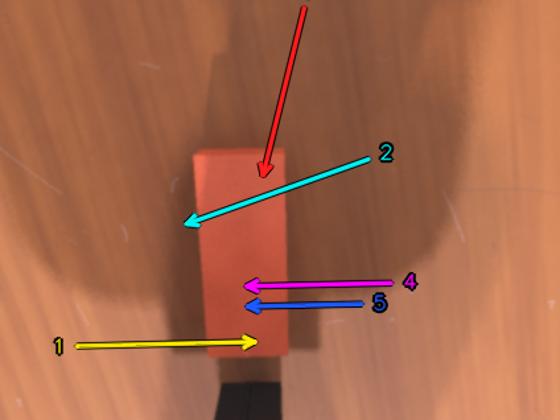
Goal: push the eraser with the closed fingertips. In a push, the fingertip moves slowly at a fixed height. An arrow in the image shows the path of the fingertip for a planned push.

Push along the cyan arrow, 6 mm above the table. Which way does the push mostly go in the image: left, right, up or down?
left

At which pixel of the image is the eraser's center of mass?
[245, 254]

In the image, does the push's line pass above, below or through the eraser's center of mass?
Above it

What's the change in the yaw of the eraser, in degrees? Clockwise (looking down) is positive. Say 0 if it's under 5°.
-54
